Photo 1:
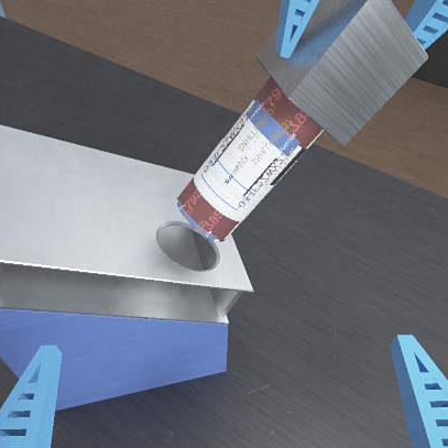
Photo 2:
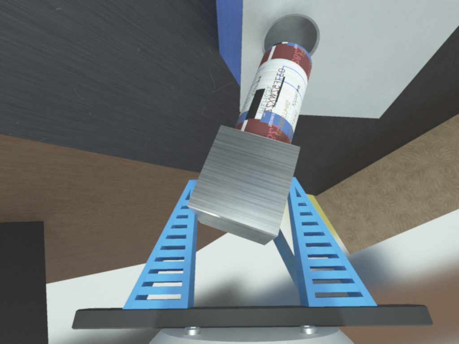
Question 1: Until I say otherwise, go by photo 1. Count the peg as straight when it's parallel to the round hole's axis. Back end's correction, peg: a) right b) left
b

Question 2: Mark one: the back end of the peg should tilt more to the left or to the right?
left

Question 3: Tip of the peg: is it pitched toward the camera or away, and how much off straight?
Toward, 11°

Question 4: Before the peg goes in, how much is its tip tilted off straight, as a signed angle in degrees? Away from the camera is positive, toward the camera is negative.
-11°

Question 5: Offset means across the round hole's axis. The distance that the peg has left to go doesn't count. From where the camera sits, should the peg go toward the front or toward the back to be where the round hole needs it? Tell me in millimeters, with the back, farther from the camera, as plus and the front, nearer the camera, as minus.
-5 mm

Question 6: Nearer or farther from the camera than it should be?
farther
